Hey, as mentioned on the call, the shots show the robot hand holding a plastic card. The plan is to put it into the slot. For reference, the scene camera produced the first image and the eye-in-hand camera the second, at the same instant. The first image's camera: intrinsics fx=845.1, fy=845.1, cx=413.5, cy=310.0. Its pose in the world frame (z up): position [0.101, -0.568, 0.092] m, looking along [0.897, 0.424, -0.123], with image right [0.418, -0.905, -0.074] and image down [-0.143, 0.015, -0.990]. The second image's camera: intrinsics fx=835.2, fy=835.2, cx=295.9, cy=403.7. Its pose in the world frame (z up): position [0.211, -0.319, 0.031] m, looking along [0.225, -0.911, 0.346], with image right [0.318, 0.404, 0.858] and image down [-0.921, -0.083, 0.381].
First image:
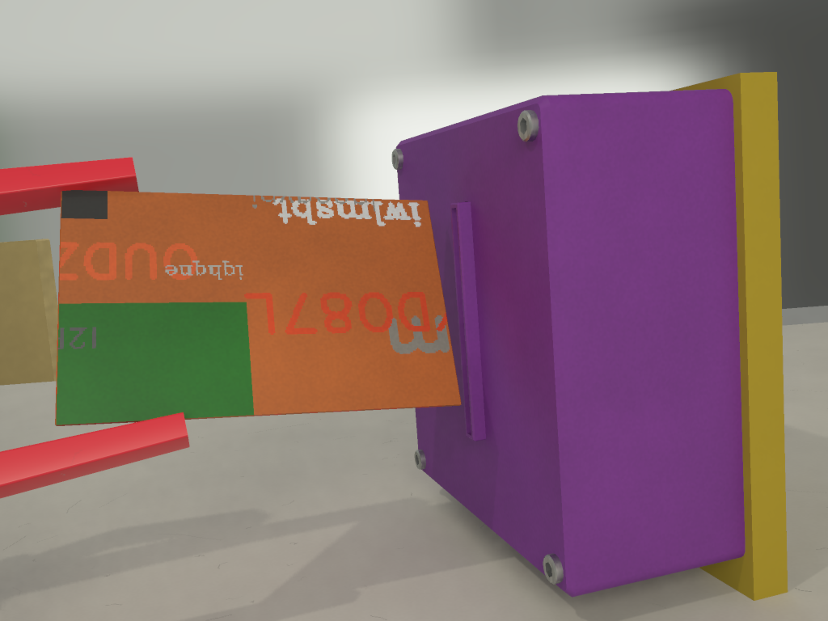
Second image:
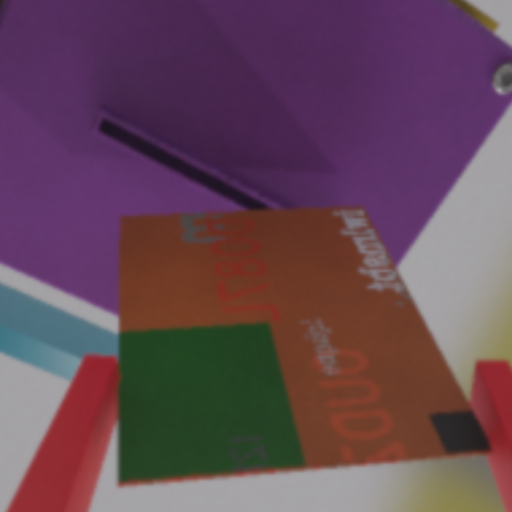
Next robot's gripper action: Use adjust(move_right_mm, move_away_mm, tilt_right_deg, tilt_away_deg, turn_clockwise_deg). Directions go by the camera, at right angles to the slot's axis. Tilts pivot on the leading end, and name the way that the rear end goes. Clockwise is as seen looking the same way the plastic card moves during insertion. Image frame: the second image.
adjust(-5.3, -4.3, -5, -3, 29)
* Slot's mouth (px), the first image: (461, 323)
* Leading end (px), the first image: (443, 298)
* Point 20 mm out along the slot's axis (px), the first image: (383, 332)
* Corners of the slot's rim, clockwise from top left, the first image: (451, 208), (456, 207), (471, 436), (466, 433)
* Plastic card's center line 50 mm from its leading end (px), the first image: (232, 299)
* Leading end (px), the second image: (243, 211)
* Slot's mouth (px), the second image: (218, 186)
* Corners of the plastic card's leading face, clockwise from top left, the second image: (126, 215), (356, 205), (356, 209), (126, 218)
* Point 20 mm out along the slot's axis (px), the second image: (218, 221)
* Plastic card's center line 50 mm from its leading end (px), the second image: (275, 332)
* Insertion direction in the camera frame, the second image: [-0.08, -0.57, 0.82]
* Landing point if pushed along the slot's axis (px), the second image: (243, 204)
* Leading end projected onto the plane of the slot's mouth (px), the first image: (461, 296)
